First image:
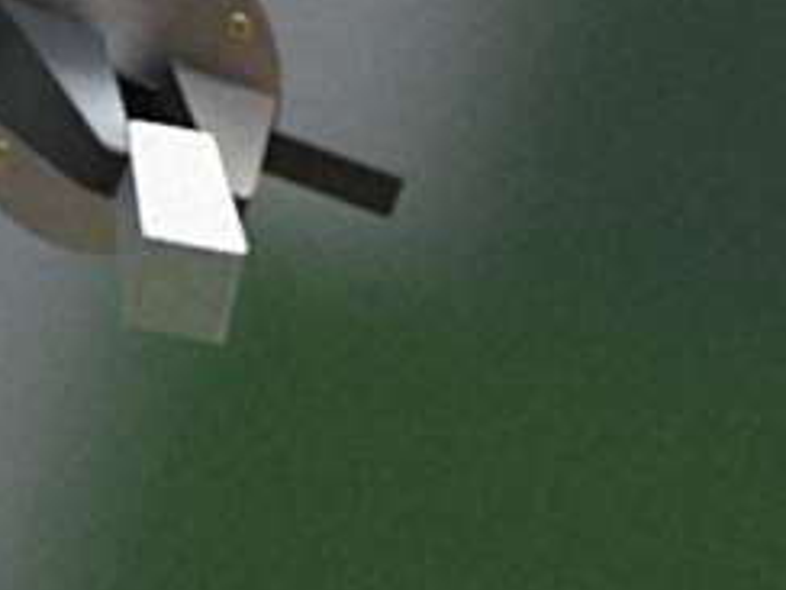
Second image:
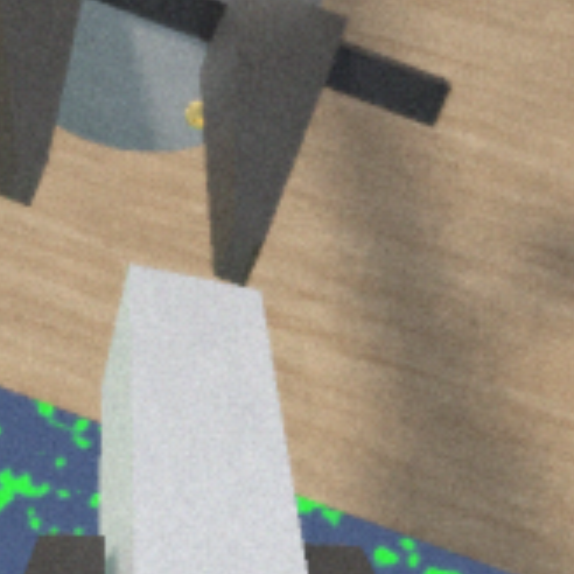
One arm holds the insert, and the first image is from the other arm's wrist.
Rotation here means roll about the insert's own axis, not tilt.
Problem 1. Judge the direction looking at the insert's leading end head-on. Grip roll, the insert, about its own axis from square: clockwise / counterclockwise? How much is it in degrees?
Counterclockwise, 10 degrees
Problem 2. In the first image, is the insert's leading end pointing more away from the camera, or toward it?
Toward
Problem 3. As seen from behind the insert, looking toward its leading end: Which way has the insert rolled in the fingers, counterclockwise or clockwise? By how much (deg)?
Clockwise, 10 degrees
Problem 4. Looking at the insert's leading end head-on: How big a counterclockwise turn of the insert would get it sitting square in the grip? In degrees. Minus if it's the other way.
-10
